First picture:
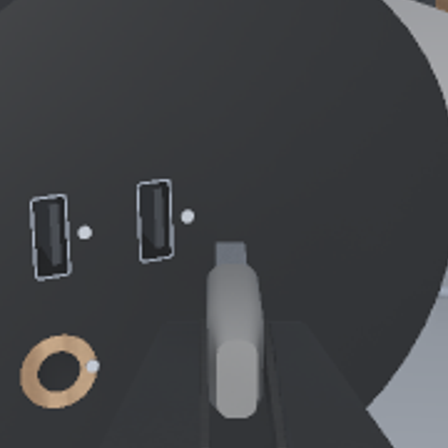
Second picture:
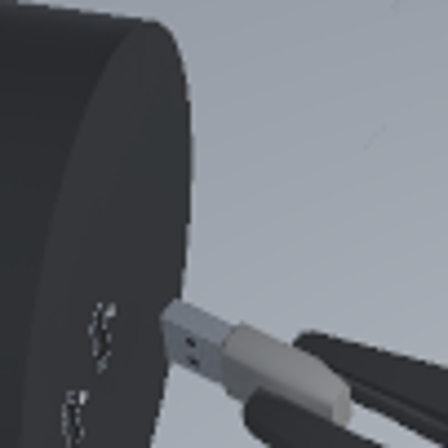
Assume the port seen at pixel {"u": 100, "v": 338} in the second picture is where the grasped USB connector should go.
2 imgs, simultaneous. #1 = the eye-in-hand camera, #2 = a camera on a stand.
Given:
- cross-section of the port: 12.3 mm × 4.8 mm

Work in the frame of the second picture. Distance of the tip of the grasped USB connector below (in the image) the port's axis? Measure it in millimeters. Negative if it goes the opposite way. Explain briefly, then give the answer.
Tip at [170, 328], port at [100, 338]
Gap along the axis ≈ 8.2 mm
Pushed straight in, it lands at [121, 320]
Its miss has a component of 20.9 px toward the top of the picture
Scale that way ≈ 6.29 px/mm
Offset = 20.9 / 6.29 = 3.3 mm
Answer: -3.3

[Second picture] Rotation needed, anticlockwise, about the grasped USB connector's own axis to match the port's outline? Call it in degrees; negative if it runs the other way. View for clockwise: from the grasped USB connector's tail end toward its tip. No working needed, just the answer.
2

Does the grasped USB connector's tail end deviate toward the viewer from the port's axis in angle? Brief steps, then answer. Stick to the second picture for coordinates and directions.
If it were straight, the grasped USB connector would be seen about 77° from end-on
It's seen about 66° from end-on
Its tail end leans 77 - 66 = 11° toward the viewer, so its tip points away from the viewer
Answer: Yes

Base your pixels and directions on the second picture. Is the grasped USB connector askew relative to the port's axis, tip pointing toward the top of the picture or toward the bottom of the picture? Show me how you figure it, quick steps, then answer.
Tip at [170, 328]
30 mm back along its center line: [329, 405]
If it were straight, that would be at [354, 357]
The difference has a component of 51.3 px toward the bottom of the picture
At about 6.34 px/mm, that's 51.3 / 6.34 = 8.1 mm
Its tail end leans asin(8.1 / 30) = 16° that way, so its tip points toward the top of the picture
Answer: Up

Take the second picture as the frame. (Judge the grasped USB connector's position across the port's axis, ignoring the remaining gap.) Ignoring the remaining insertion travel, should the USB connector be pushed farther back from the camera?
No.
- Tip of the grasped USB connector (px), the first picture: [229, 279]
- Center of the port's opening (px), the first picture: [155, 220]
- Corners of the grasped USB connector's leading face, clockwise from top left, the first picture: [214, 242], [244, 242], [244, 317], [214, 317]
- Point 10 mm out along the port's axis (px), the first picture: [175, 243]
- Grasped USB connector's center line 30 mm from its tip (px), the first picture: [236, 371]
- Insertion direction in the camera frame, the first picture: [-0.34, -0.19, 0.92]
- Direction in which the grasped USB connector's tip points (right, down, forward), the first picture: [0.00, -0.19, 0.98]
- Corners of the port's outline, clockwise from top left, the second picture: [99, 303], [109, 347], [100, 372], [91, 329]
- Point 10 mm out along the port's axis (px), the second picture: [162, 348]
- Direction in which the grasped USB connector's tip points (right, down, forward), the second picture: [-0.85, -0.39, 0.36]
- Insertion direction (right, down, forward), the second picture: [-0.98, -0.15, 0.16]
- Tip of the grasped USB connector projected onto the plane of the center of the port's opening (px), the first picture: [210, 260]
